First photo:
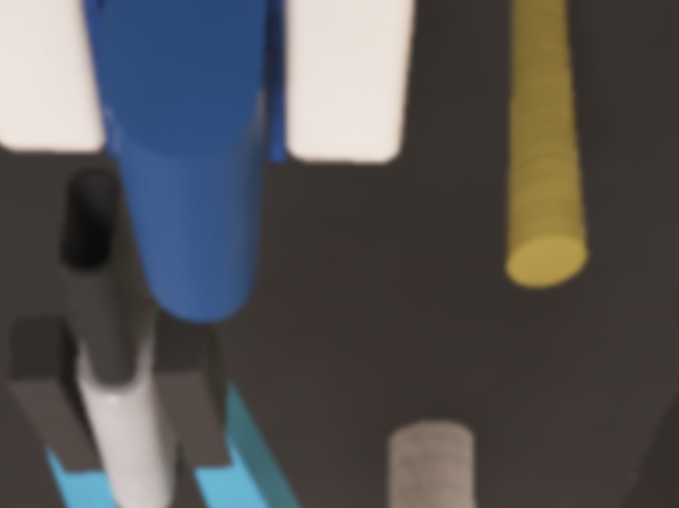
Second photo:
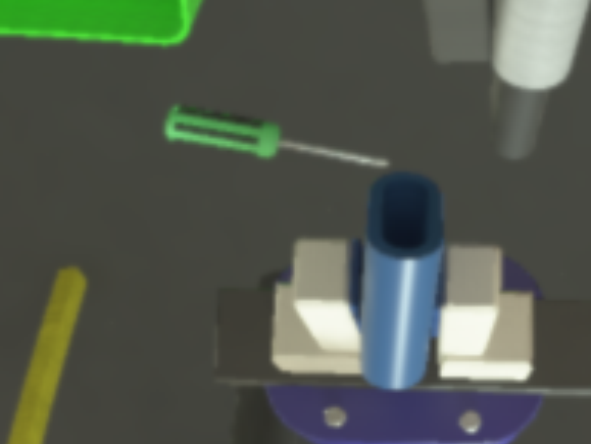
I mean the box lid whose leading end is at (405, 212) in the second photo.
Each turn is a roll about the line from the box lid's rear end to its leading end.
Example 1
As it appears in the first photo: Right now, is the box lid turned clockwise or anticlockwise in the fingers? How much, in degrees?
Clockwise, 3°

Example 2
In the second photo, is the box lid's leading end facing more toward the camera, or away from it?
Toward
